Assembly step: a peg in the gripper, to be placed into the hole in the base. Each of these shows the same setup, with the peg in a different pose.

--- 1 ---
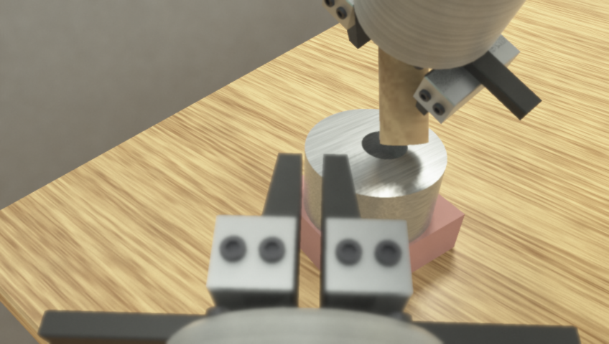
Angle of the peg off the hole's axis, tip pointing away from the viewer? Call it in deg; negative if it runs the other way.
-30
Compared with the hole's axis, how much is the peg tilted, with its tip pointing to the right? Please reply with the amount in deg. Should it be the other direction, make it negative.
+11
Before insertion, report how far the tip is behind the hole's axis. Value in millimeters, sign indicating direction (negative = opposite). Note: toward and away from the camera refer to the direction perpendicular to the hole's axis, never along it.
-8
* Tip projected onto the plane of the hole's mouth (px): (401, 156)
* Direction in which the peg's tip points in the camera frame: [0.04, 0.98, 0.17]

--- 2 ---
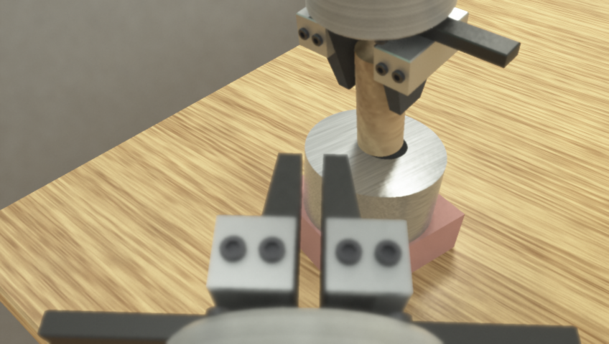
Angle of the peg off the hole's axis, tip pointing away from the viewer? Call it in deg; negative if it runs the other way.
+9
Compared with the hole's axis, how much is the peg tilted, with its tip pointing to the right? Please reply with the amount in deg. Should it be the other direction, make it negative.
+5
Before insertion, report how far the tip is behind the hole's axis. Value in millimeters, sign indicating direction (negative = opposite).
+1
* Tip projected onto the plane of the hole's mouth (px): (379, 143)
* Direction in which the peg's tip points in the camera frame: [0.10, 0.65, 0.75]

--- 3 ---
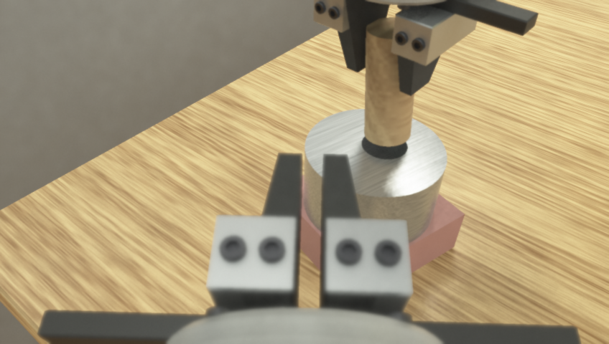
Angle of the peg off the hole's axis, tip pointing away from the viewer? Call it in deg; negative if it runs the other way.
-1
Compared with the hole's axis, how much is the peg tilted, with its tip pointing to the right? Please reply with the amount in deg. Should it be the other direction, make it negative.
+5
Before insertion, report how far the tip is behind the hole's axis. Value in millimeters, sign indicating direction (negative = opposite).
+3
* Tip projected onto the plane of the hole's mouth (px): (385, 141)
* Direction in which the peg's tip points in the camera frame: [0.06, 0.77, 0.63]

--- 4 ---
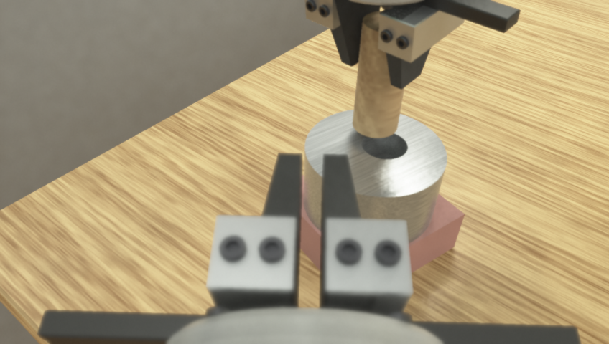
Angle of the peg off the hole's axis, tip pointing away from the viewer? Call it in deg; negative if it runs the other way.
0
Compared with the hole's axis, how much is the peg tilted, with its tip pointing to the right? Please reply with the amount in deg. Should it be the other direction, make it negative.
0
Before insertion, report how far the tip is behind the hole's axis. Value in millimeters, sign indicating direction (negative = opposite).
+9
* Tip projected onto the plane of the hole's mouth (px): (373, 133)
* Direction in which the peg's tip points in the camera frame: [-0.02, 0.76, 0.65]

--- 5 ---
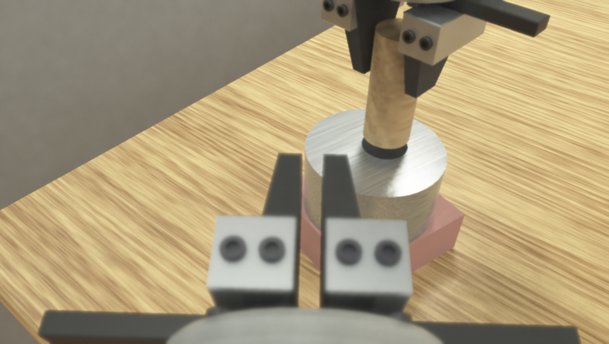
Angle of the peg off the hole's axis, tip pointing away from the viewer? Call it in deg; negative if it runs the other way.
0
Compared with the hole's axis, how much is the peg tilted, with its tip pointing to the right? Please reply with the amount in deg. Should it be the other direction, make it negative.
0
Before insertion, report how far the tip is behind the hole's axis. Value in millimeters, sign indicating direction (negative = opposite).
0
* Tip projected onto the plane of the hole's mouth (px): (384, 144)
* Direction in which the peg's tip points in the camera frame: [-0.02, 0.75, 0.66]
